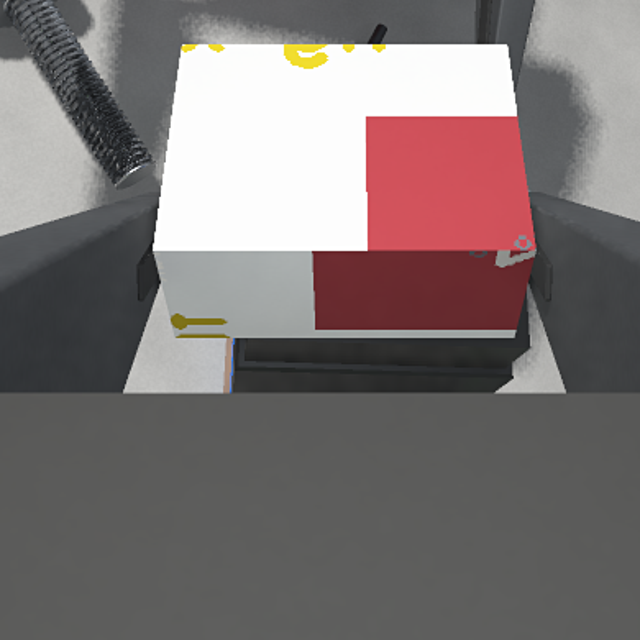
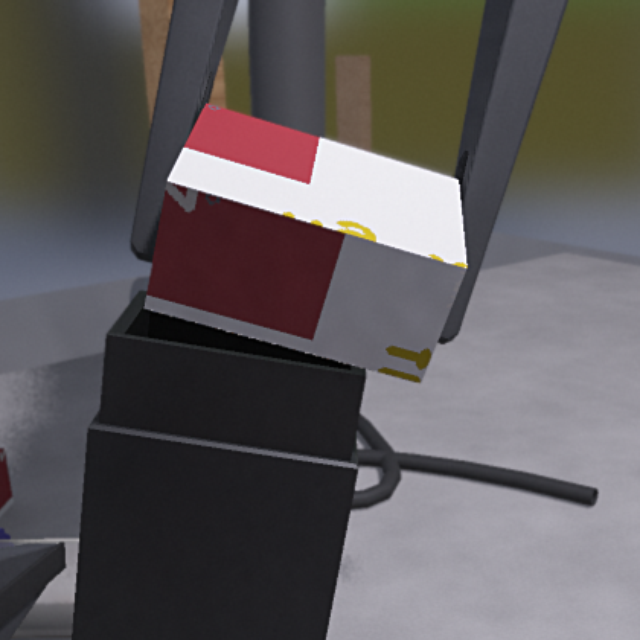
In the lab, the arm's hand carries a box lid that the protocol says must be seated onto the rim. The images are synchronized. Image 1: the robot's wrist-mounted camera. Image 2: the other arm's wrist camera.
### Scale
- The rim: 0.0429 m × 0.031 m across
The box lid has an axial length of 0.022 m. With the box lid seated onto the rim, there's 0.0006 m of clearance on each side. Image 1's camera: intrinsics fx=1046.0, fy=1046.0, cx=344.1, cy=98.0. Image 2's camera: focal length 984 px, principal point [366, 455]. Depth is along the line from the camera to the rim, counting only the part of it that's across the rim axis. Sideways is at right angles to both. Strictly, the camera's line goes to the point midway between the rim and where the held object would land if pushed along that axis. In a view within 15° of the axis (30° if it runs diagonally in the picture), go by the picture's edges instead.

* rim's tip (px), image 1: [389, 244]
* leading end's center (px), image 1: [344, 233]
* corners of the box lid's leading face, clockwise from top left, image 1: [198, 142], [490, 142], [513, 339], [175, 339]
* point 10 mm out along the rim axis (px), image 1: [399, 223]
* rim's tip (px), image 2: [245, 330]
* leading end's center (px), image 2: [295, 296]
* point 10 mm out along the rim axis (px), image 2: [252, 275]
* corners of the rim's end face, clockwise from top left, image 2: [139, 289], [361, 326], [366, 376], [105, 334]
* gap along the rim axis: 7 mm
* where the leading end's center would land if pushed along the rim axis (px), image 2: [289, 335]
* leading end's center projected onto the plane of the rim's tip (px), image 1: [339, 248]
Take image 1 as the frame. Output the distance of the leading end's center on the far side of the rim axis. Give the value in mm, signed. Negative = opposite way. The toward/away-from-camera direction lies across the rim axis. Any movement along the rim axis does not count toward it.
-4
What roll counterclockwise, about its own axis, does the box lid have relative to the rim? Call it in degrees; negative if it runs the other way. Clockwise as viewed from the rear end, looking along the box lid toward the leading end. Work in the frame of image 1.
-1
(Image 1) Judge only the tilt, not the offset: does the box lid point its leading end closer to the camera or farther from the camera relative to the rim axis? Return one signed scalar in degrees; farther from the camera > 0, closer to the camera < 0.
-12
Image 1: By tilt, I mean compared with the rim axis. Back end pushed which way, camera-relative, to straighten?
Toward the camera.
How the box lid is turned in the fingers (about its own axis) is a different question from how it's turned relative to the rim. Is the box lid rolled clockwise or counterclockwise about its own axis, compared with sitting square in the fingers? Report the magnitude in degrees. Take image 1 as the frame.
0 degrees
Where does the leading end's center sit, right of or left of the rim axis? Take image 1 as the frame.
left
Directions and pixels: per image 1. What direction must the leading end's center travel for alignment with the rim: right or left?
right
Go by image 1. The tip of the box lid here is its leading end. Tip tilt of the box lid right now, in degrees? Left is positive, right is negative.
-12°
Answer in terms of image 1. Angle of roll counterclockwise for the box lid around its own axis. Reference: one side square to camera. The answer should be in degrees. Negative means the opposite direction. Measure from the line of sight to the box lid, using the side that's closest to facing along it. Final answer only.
0
